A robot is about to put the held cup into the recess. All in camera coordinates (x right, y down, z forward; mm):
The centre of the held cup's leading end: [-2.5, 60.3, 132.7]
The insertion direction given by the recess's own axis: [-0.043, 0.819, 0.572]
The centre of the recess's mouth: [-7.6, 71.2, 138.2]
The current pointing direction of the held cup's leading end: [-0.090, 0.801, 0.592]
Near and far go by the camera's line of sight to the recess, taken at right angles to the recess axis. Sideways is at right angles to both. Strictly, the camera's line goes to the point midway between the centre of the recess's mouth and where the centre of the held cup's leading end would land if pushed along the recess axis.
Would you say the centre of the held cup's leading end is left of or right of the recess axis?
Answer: right
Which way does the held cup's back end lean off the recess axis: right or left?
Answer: right
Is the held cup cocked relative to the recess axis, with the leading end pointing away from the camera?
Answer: yes
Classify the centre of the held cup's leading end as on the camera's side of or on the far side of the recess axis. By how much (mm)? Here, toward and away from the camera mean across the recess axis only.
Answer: 1.7 mm to the far side
